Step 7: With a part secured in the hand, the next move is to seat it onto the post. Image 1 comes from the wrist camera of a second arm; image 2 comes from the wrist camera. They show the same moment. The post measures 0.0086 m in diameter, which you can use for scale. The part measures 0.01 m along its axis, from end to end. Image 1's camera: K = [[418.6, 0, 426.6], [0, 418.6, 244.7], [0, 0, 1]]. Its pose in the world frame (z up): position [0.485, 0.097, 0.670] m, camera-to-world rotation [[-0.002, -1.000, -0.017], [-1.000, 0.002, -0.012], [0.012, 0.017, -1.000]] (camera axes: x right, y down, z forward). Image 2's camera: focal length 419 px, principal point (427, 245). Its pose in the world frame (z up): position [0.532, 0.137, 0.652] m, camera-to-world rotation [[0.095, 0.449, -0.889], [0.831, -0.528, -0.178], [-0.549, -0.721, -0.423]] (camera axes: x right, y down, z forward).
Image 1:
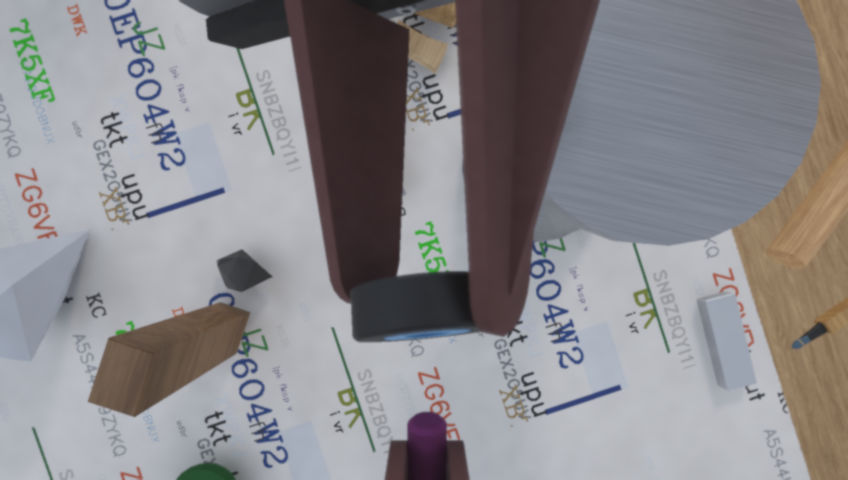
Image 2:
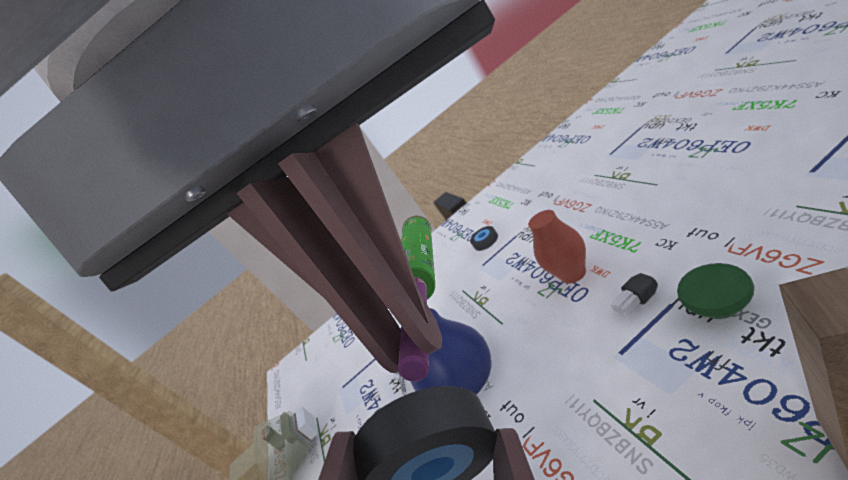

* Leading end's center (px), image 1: (427, 335)
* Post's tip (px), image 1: (427, 419)
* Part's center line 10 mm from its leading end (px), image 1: (423, 289)
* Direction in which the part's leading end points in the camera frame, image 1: [0.10, 0.96, -0.27]
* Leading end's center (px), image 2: (418, 426)
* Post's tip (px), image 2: (413, 370)
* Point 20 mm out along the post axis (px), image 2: (412, 425)
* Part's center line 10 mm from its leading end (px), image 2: (432, 468)
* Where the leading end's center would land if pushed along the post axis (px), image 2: (418, 377)
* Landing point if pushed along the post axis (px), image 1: (427, 412)
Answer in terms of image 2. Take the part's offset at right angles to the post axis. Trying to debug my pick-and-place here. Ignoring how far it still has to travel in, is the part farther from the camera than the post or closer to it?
Farther
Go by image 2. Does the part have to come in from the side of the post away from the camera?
Yes
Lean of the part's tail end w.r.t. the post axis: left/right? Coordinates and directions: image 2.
Right
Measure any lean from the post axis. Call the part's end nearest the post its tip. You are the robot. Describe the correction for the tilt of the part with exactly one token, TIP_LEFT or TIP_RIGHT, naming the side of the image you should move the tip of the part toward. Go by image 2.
TIP_RIGHT
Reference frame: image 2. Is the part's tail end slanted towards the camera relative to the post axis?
No
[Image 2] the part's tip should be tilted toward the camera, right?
no
